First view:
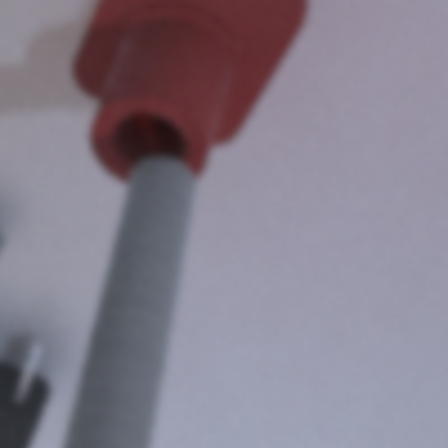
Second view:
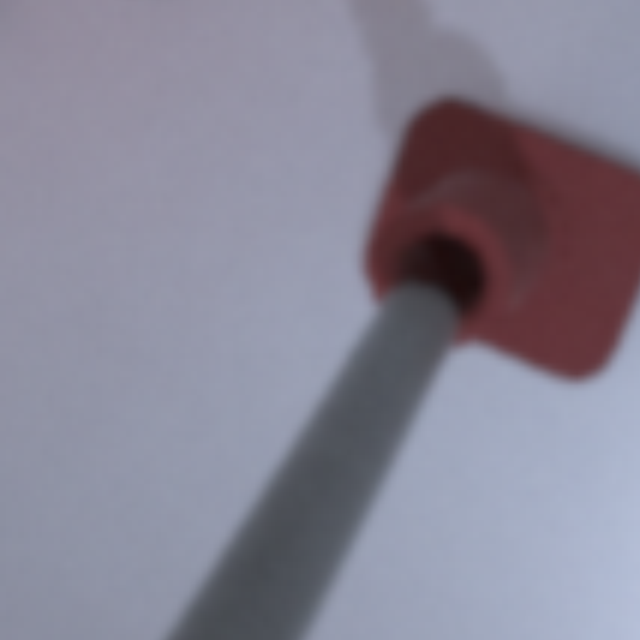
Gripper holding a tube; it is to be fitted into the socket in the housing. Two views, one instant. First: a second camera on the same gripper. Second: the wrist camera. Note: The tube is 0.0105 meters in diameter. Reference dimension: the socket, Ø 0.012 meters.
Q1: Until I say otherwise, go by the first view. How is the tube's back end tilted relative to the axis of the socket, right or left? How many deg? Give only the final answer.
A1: right, 3°
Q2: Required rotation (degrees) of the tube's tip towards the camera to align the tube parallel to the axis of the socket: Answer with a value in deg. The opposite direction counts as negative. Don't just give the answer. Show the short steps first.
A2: If it were straight, the tube would be seen about 44° from end-on
It's seen about 38° from end-on
Its back end leans 44 - 38 = 6° closer to the camera, so its tip points farther from the camera
So: 6
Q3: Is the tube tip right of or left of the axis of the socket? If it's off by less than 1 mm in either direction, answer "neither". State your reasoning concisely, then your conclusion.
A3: Tip at (162, 186), socket at (148, 146)
Gap along the axis ≈ 7.6 mm
Pushed straight in, it lands at (172, 154)
Its miss has a component of 25.7 px right
Scale that way ≈ 6.39 px/mm
Offset = 25.7 / 6.39 = 4.0 mm
So: right
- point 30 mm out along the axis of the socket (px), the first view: (101, 285)
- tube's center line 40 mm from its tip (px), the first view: (122, 377)
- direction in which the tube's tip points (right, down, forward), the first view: [0.17, -0.64, 0.75]
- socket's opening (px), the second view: (439, 278)
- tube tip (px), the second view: (416, 324)
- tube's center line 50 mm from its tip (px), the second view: (308, 517)
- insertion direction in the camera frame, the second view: [0.41, -0.17, 0.90]
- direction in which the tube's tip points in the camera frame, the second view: [0.31, -0.25, 0.91]
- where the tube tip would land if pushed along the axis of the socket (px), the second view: (433, 307)
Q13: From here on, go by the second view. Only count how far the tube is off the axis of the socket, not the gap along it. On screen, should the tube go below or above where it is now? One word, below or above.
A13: above
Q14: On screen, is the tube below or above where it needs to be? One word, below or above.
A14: below
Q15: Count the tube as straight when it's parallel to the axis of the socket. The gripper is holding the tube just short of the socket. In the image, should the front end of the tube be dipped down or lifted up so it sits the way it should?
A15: down
